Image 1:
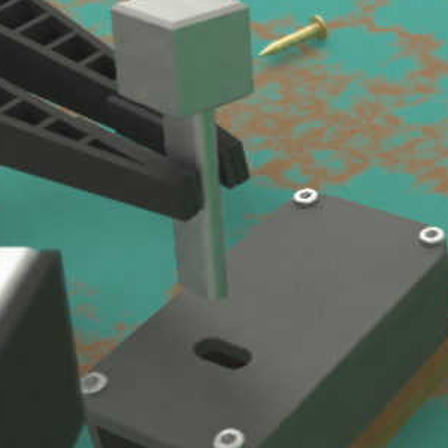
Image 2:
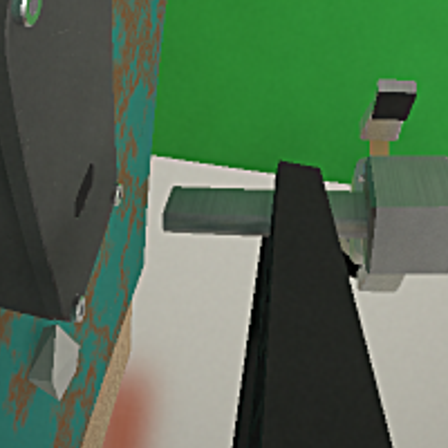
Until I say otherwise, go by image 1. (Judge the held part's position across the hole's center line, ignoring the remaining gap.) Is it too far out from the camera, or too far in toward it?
Too far in toward the camera, 1.1 mm.

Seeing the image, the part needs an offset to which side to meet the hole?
The right

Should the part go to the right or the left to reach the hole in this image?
The right

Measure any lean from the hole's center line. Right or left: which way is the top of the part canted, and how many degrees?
Right, 7 degrees

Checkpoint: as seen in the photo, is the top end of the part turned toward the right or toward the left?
right

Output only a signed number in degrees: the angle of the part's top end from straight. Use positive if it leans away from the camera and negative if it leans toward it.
8

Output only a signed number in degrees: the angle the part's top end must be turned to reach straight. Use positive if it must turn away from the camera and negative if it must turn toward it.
-8

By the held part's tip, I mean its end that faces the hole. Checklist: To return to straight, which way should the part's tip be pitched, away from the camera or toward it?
The tip should be pitched 8° away from the camera.

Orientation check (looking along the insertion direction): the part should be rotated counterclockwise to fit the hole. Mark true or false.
True

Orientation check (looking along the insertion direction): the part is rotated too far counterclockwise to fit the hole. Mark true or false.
False
